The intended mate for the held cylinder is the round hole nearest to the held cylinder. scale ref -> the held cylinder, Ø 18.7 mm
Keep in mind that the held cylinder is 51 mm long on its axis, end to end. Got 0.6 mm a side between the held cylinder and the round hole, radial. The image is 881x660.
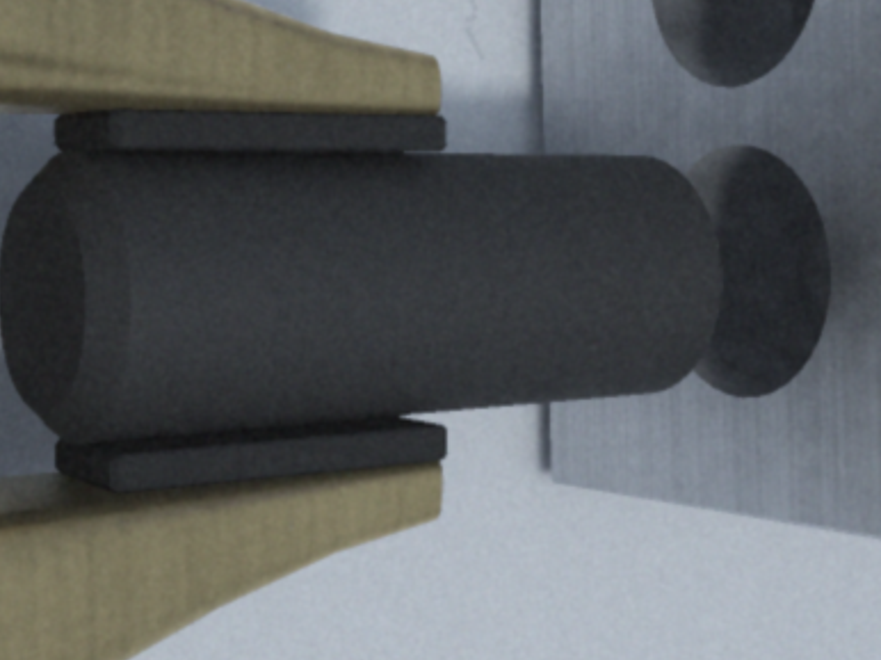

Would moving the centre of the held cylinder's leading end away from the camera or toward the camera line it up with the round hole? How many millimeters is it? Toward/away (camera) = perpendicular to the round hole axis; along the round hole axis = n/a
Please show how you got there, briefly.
Tip at [658, 273], round hole at [738, 270]
Gap along the axis ≈ 4.8 mm
Pushed straight in, it lands at [704, 271]
Its miss has a component of 34.4 px away from the camera
Scale that way ≈ 8.53 px/mm
Offset = 34.4 / 8.53 = 4.0 mm
Final answer: toward, 4.0 mm

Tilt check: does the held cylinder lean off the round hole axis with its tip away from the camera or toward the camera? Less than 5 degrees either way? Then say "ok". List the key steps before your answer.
If it were straight, the held cylinder would be seen about 50° from end-on
It's seen about 49° from end-on
Its back end leans 50 - 49 = 1° toward the camera, so its tip points away from the camera
Final answer: ok

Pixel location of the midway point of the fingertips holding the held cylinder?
[411, 284]

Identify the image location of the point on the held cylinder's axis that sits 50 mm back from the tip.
[59, 296]

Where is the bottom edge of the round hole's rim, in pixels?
[745, 397]

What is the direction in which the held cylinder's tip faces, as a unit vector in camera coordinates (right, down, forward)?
[0.82, 0.00, 0.57]

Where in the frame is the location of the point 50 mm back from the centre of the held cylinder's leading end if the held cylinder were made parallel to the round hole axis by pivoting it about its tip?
[54, 297]
